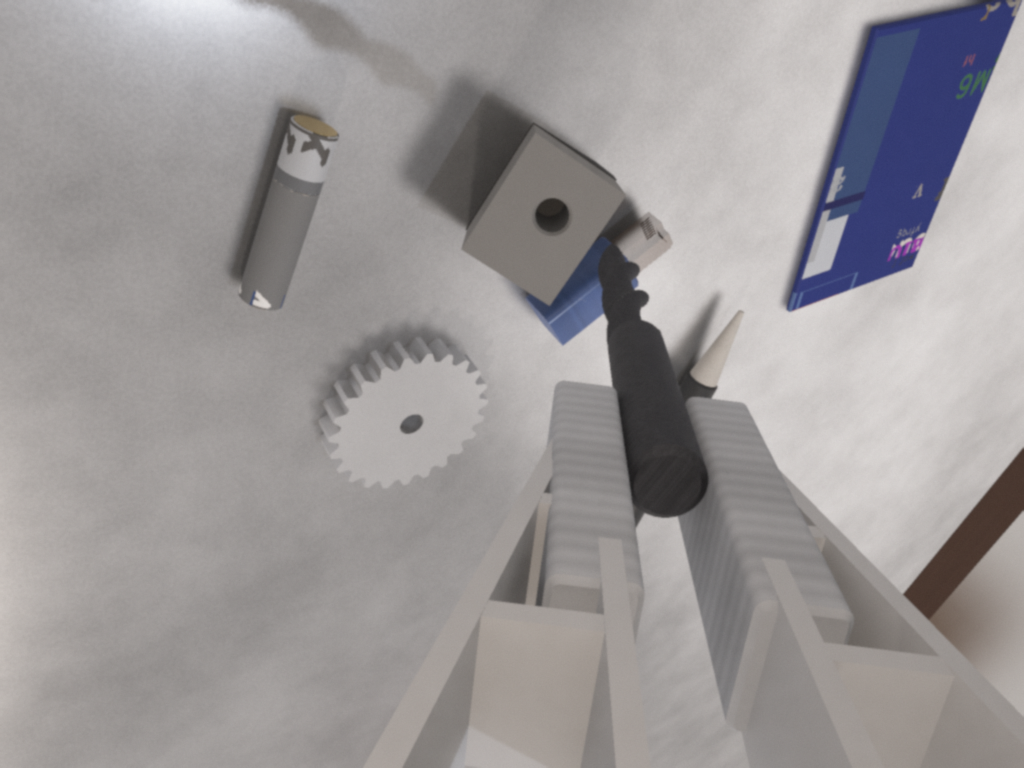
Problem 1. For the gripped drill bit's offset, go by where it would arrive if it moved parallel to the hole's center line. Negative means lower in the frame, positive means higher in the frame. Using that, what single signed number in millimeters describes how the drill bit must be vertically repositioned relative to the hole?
+1.4 mm
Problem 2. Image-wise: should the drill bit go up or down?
Up
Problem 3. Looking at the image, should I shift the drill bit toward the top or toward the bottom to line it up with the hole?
Shift it toward the top of the image.
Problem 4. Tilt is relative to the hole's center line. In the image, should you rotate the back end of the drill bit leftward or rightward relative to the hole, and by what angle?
Rightward, 3°
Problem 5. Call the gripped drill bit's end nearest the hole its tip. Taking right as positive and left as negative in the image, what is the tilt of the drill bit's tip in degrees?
3°
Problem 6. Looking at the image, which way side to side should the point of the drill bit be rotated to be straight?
Left
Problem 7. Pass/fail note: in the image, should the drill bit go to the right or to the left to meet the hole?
To the left
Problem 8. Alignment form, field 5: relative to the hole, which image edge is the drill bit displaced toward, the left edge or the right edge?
Right edge
